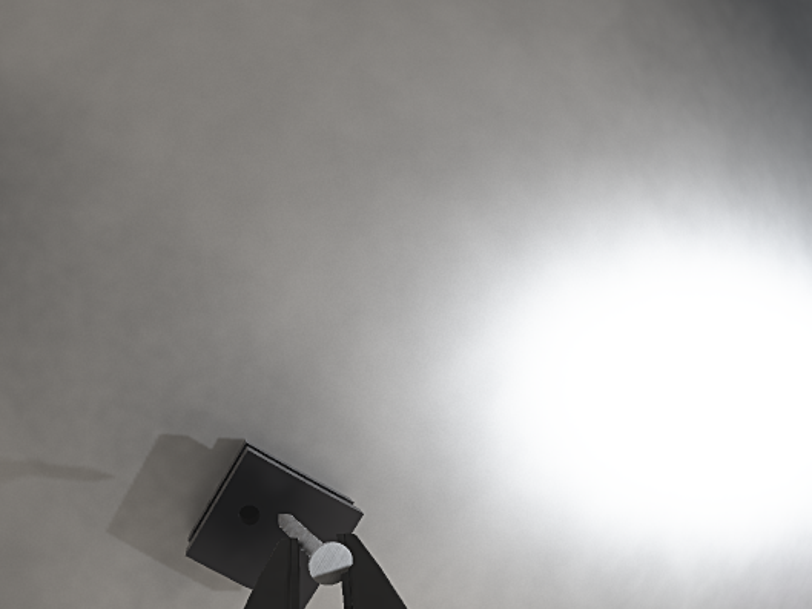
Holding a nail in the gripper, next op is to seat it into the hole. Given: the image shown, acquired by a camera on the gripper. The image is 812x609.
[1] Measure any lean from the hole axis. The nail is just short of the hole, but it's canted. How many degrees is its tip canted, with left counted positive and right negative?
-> +10°
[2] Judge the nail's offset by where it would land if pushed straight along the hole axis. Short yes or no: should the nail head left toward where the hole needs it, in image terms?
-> Yes
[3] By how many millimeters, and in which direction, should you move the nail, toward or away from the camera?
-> 3 mm away from the camera
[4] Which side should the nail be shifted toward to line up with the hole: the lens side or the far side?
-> the far side
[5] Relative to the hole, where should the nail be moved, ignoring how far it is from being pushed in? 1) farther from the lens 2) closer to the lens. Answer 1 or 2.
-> 1
